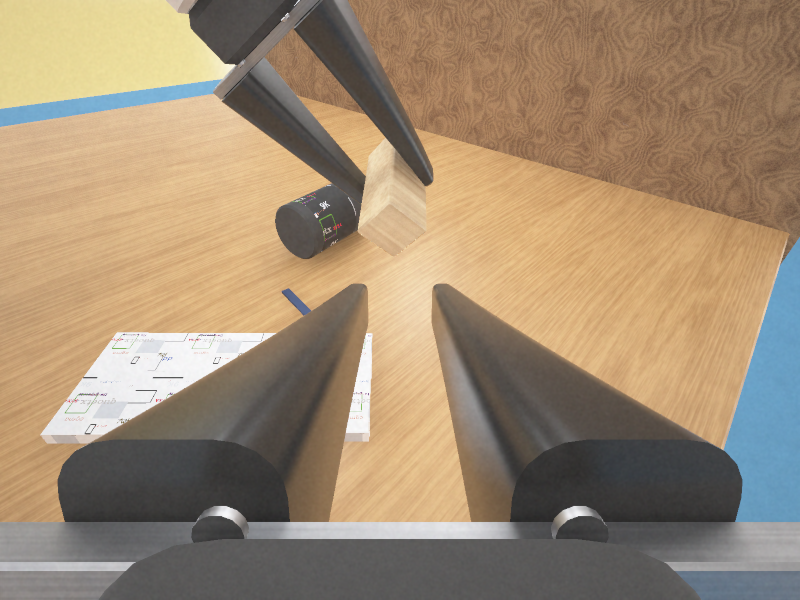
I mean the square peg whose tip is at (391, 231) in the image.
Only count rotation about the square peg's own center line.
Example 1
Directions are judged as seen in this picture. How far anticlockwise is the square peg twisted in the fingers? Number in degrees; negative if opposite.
+11
